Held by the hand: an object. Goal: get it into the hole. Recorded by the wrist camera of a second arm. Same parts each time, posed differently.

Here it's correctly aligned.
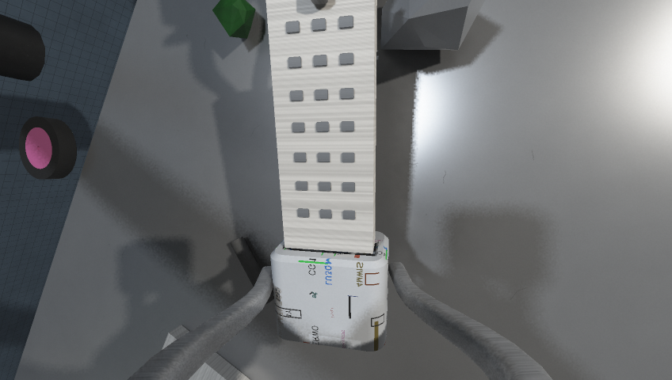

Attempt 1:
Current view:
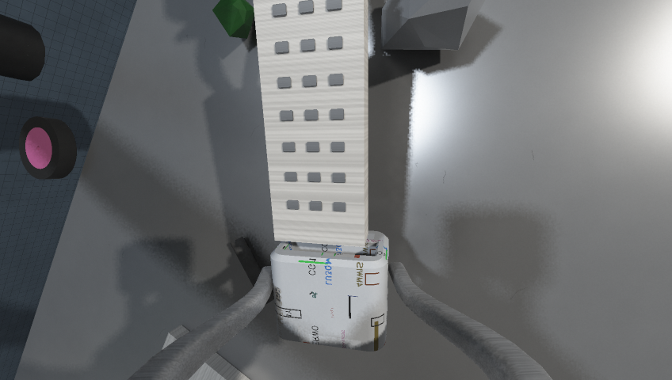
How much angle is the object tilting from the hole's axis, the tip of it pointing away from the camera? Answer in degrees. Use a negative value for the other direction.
1
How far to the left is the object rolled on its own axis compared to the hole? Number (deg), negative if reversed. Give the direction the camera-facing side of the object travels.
1
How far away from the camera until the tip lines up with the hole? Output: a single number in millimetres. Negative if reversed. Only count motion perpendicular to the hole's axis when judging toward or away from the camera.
2.5
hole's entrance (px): (330, 244)

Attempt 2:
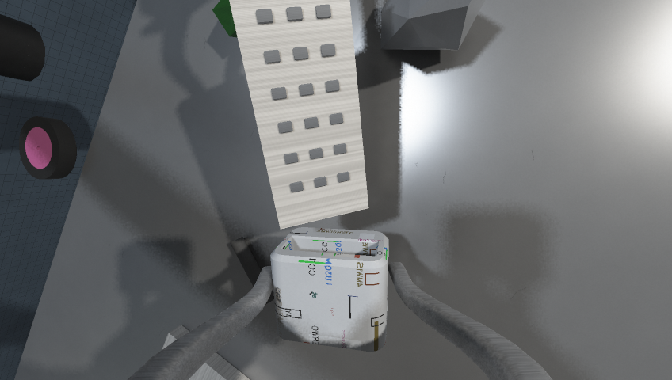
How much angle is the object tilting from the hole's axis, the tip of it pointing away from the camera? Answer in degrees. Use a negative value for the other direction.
7
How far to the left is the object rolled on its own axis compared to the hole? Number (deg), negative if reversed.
-27
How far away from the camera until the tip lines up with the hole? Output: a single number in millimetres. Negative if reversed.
-1.9
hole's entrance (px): (330, 244)

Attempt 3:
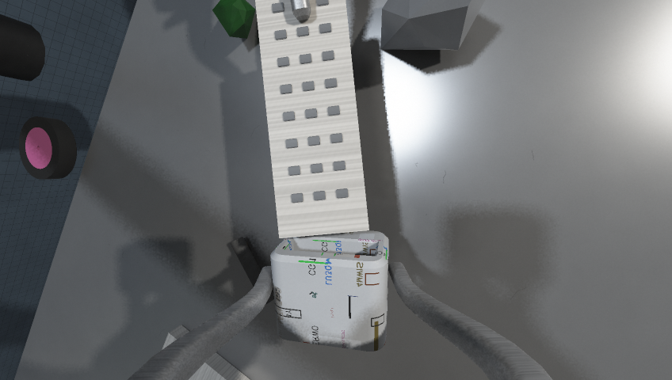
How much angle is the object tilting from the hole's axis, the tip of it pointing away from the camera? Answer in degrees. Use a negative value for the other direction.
-15
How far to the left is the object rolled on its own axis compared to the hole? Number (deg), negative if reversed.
-8
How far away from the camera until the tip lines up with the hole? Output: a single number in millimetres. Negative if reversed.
-1.0
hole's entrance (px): (330, 244)

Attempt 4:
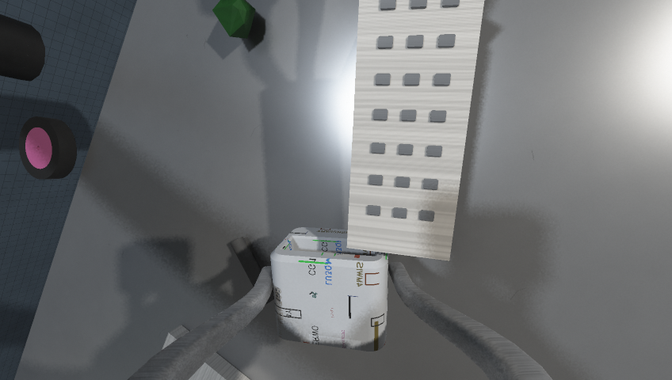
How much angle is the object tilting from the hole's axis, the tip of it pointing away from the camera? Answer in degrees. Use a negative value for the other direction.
-2
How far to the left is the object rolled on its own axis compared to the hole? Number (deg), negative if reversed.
1
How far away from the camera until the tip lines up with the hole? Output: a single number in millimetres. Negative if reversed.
9.4
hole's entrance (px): (330, 244)

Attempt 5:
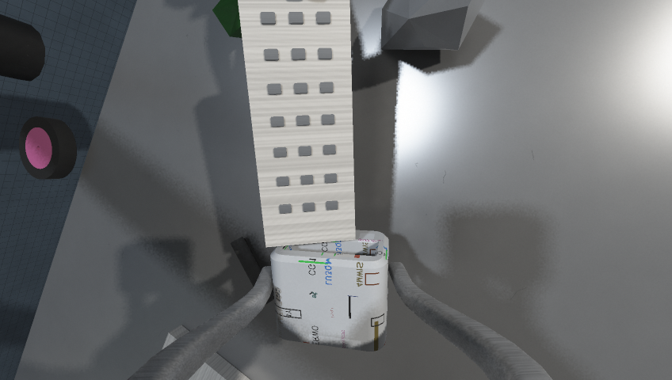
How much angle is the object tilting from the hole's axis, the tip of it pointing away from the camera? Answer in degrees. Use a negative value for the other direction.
1
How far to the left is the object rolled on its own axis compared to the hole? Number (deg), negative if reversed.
-18
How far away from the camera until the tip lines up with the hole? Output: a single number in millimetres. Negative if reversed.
-2.8
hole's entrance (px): (330, 244)

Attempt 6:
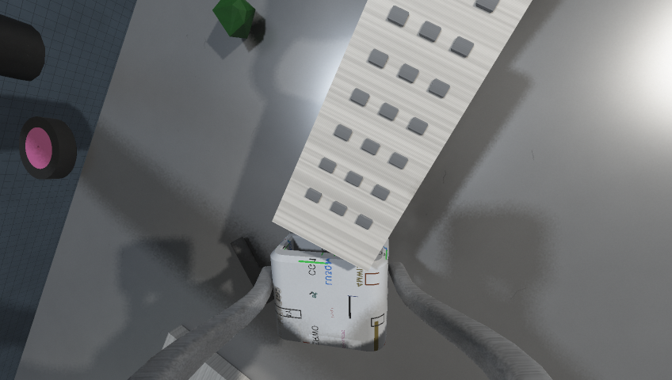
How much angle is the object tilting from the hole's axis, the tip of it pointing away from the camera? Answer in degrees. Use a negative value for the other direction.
8
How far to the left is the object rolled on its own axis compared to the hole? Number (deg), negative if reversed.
-1
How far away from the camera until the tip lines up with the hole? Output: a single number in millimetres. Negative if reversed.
18.1
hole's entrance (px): (330, 244)

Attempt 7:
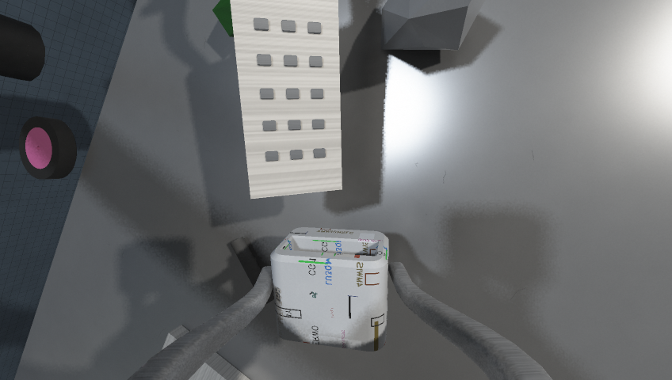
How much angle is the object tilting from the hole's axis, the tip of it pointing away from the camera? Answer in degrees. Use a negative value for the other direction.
0
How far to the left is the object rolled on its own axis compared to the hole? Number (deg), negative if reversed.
-29
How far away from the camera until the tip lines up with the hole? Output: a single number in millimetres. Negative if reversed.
-5.0
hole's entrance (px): (330, 244)
